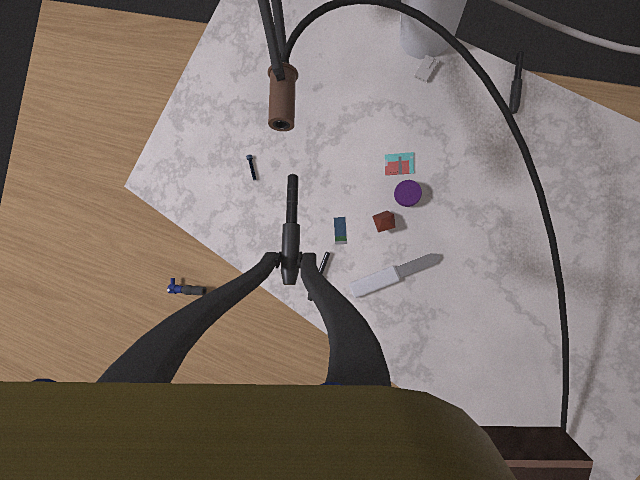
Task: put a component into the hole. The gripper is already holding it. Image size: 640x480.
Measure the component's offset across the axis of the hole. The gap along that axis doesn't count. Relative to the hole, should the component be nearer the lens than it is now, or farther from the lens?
Nearer

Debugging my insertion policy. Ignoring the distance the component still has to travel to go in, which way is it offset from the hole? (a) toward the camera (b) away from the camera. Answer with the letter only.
b

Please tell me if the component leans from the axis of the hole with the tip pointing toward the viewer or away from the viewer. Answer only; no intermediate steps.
away
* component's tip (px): x=293, y=175
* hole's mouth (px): x=281, y=124
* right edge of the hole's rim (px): x=287, y=125
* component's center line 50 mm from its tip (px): x=290, y=260
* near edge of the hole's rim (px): x=281, y=121
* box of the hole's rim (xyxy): [275, 121, 287, 128]
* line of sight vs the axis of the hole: 61°
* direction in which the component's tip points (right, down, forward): [0.01, -0.97, 0.23]
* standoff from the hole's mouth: 28.0 mm
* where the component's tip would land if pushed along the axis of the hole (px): x=294, y=130
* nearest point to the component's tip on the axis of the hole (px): x=279, y=171
